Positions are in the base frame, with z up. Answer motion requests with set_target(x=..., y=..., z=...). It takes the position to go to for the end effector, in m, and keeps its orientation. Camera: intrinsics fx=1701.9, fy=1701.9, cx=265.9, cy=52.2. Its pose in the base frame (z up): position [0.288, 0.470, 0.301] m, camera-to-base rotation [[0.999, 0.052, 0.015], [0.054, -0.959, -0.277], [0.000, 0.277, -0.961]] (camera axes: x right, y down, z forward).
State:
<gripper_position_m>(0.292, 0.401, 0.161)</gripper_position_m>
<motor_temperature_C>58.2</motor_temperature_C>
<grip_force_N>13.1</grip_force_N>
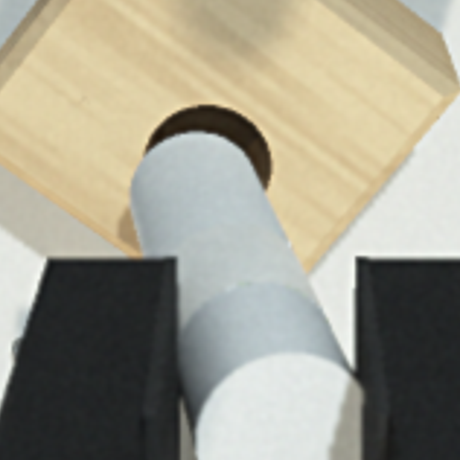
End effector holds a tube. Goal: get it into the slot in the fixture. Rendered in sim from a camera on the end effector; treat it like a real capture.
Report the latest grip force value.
13.1 N
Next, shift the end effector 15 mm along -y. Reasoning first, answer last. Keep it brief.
Now at (0.292, 0.401, 0.161)
Move by (0.000, -0.015, 0.000)
x: 0.292 + 0.000 = 0.292
y: 0.401 - 0.015 = 0.386
z: 0.161 + 0.000 = 0.161
Answer: set_target(x=0.292, y=0.386, z=0.161)
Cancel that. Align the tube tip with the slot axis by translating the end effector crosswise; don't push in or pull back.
set_target(x=0.293, y=0.399, z=0.161)
